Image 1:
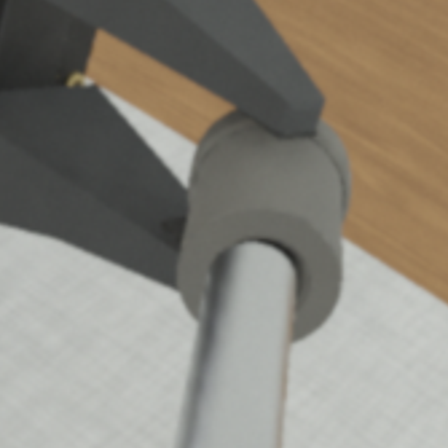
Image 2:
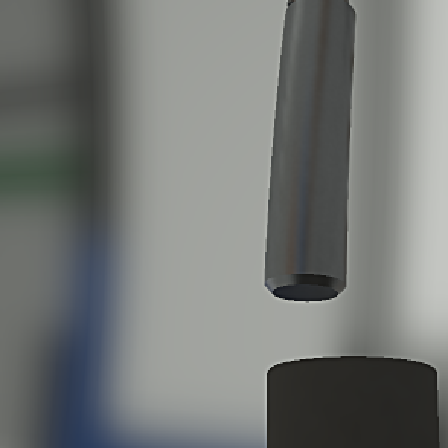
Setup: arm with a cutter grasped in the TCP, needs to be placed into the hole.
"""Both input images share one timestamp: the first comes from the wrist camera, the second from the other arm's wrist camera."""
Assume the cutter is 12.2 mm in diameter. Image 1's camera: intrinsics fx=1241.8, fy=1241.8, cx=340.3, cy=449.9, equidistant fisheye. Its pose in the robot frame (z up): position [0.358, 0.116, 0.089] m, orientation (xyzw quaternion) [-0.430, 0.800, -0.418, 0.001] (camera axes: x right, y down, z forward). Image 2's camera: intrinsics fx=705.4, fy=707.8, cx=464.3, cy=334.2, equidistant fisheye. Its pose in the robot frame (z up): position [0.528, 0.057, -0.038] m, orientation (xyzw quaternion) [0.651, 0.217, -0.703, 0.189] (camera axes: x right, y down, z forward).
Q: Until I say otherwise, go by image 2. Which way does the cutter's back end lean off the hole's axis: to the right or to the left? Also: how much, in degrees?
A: right, 0.2 deg
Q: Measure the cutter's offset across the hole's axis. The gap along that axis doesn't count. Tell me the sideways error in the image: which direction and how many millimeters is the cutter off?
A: Left, 6.9 mm
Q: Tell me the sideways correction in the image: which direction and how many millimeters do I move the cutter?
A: Right, 6.9 mm
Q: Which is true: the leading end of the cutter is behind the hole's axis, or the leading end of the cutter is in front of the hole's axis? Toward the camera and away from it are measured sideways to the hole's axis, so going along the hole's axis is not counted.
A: in front
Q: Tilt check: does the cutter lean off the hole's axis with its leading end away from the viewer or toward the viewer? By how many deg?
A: away, 0.8 deg
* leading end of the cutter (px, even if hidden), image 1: [252, 277]
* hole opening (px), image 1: [259, 281]
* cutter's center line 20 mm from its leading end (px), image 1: [240, 359]
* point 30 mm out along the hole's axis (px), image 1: [246, 399]
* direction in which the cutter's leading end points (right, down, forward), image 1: [0.01, -0.61, 0.79]
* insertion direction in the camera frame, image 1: [0.00, -0.61, 0.79]
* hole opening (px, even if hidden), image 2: [352, 371]
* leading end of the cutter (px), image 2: [305, 293]
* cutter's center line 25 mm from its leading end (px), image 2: [311, 138]
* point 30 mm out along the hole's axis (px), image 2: [353, 179]
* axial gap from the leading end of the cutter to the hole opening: 11.2 mm
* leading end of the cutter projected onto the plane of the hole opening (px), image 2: [304, 370]
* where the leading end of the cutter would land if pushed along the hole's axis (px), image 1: [256, 239]
